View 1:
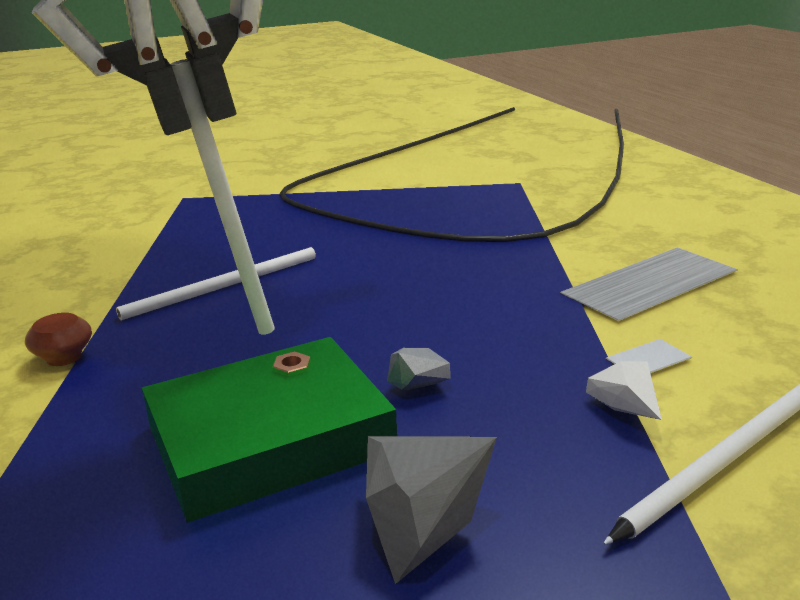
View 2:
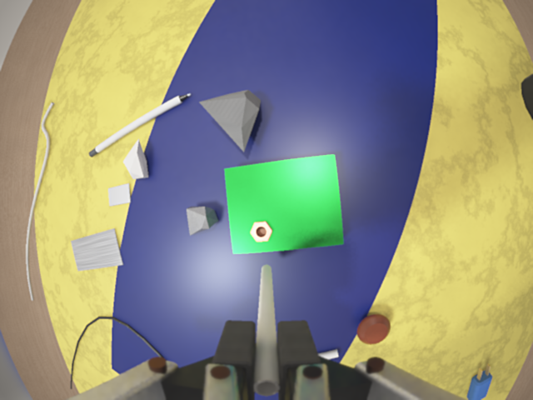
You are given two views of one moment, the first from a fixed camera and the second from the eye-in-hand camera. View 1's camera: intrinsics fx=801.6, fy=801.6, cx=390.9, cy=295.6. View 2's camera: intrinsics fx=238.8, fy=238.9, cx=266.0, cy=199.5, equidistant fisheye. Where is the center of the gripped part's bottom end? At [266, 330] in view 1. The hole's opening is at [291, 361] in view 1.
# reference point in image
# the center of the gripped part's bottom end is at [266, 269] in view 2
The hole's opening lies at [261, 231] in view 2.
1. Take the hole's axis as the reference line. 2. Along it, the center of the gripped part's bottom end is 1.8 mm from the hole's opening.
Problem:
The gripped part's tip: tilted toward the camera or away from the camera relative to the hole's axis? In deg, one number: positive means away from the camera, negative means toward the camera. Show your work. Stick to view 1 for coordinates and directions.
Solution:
Tip at [266, 330]
50 mm back along its center line: [232, 226]
If it were straight, that would be at [252, 221]
The difference has a component of 1.1 px toward the camera
At about 0.87 px/mm, that's 1.1 / 0.87 = 1.3 mm
Its tail end leans asin(1.3 / 50) = 1° that way, so its tip points away from the camera
Answer: 1
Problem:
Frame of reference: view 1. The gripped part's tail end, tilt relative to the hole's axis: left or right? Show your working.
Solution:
Tip at [266, 330]
50 mm back along its center line: [232, 226]
If it were straight, that would be at [252, 221]
The difference has a component of 20.5 px left
At about 2.53 px/mm, that's 20.5 / 2.53 = 8.1 mm
Its tail end leans asin(8.1 / 50) = 9° that way, so its tip points right
Answer: Left
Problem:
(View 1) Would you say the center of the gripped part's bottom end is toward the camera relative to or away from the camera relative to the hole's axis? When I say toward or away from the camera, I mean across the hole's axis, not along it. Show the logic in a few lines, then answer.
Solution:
View 1: tip at [266, 330], hole at [291, 361]
View 2: tip at [266, 269], hole at [261, 231]
Let g be the gap along the axis, d the offset away from view 1's camera, and s the offset to the right in view 1
s ≈ -8.6 mm
In view 1 it looks 14.5 mm out along the axis: 0.86 g + 0.51 d + 0.01 s = 14.5
In view 2 it looks 24.3 mm across the axis (down is positive): 0.71 d - 0.71 s = 24.3
Solving: g = 1.8 mm, d = 25.6 mm
Answer: Away
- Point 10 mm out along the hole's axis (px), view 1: [288, 339]
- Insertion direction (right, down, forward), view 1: [0.04, 0.90, 0.44]
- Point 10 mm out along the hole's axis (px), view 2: [258, 233]
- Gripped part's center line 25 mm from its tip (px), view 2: [266, 280]
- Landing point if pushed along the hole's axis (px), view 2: [266, 268]
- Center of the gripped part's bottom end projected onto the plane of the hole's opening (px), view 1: [267, 333]
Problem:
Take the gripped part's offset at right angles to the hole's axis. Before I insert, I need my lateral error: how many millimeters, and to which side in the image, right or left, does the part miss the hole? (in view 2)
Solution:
4.2 mm, right
